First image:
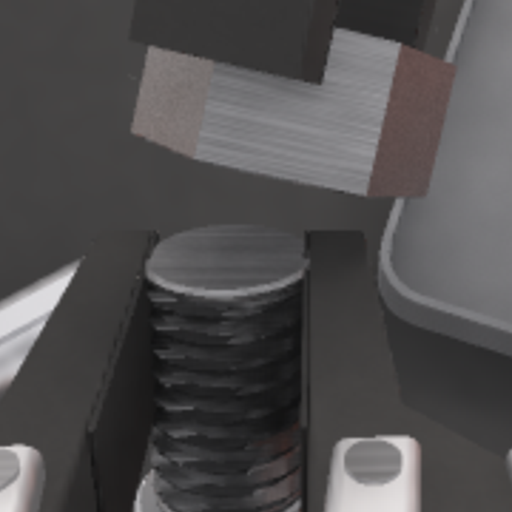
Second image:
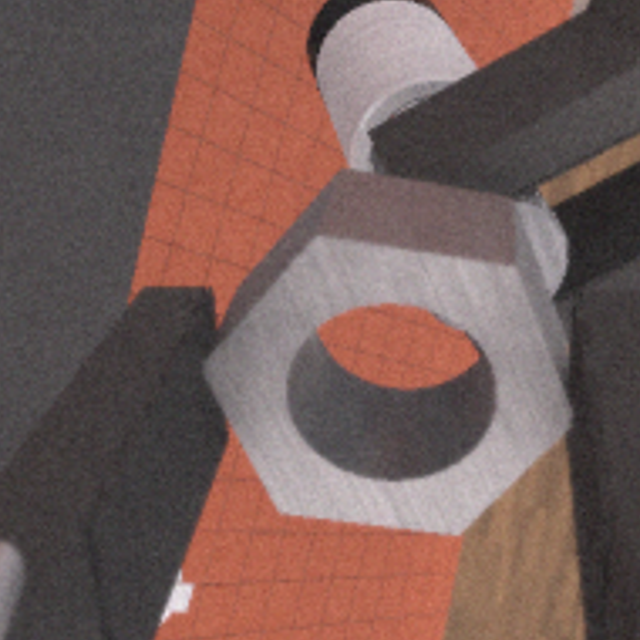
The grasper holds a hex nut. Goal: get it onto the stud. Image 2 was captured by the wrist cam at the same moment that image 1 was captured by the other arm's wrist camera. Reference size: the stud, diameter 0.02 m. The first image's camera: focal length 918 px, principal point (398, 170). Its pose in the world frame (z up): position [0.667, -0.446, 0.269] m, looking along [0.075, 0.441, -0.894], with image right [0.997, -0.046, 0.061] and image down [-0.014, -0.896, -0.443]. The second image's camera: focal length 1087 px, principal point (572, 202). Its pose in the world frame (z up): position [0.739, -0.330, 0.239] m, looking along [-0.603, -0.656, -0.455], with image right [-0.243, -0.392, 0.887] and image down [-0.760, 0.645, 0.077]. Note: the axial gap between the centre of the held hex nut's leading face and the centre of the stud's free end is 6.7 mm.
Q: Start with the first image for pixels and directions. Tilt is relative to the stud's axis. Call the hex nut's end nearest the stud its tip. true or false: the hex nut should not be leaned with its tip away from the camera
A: false
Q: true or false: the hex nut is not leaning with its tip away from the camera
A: true
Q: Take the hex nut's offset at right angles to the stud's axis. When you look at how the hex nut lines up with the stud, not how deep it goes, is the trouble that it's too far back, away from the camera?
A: Yes
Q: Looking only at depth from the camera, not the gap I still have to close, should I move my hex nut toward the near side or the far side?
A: Toward the near side.
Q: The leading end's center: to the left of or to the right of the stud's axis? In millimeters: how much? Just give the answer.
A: 6 mm right
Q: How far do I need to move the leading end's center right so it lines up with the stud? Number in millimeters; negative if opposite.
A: -6
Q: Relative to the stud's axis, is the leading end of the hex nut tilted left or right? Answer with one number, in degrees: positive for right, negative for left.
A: -13.2
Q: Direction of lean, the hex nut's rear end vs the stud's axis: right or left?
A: Right
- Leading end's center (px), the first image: (281, 166)
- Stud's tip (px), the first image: (229, 254)
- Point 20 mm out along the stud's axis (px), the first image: (225, 81)
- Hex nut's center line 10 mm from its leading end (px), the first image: (299, 87)
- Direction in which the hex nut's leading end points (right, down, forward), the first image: [-0.23, 0.97, 0.07]
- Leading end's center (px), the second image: (405, 311)
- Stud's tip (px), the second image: (496, 271)
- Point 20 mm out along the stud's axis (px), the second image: (550, 373)
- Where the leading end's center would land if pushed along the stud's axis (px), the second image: (393, 278)
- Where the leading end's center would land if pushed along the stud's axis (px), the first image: (282, 217)
